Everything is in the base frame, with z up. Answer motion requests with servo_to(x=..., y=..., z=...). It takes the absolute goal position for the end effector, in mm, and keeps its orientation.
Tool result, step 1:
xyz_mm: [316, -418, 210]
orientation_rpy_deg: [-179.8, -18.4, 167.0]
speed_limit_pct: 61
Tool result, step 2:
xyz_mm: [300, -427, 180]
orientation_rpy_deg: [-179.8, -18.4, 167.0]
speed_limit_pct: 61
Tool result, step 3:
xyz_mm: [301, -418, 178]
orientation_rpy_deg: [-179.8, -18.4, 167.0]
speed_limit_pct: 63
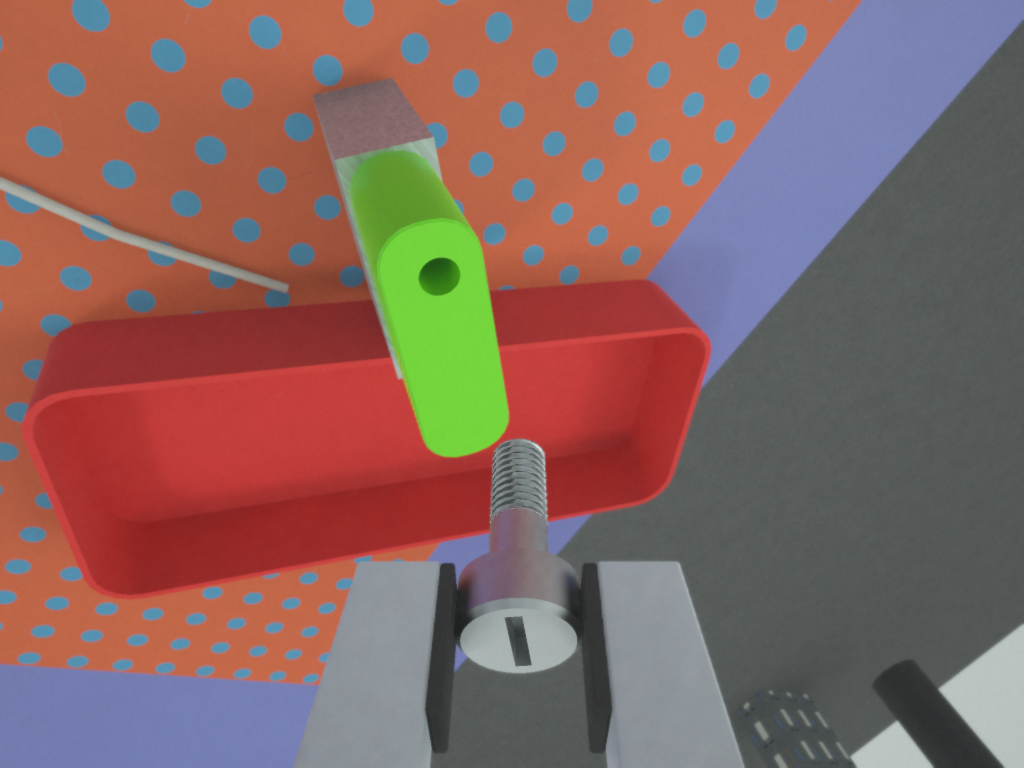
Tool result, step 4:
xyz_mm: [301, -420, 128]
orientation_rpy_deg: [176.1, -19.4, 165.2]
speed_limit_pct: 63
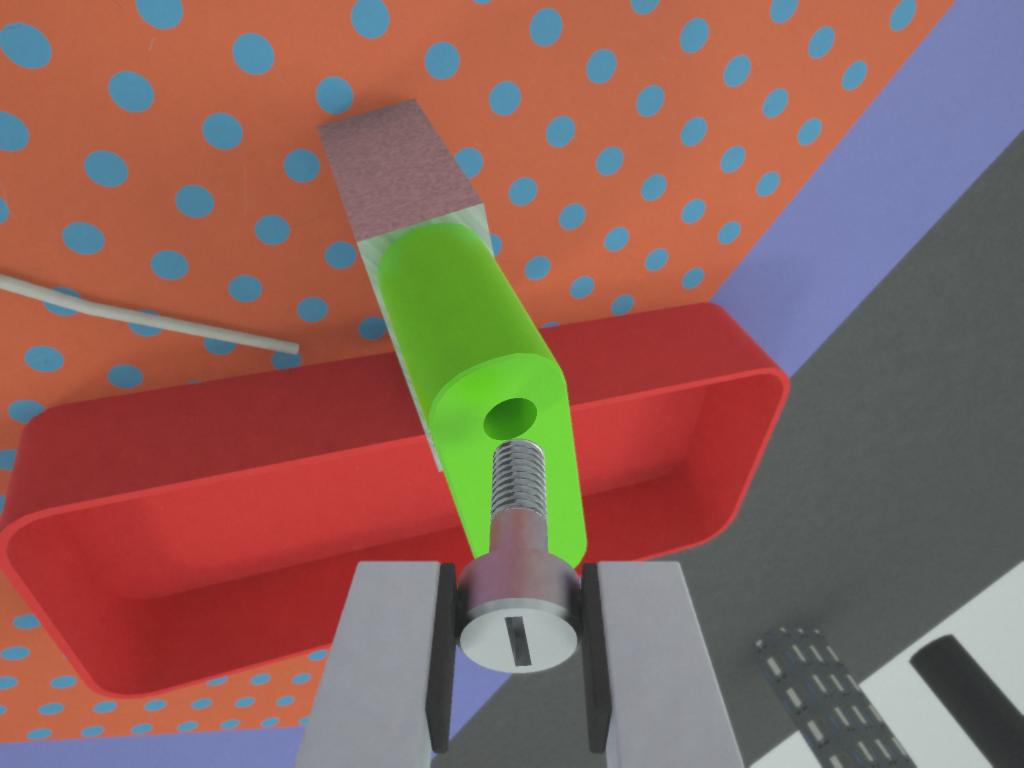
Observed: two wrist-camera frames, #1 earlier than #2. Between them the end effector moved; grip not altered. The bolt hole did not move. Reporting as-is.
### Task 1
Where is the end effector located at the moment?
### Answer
[301, -420, 128]
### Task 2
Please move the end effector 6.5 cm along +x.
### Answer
servo_to(x=366, y=-420, z=128)
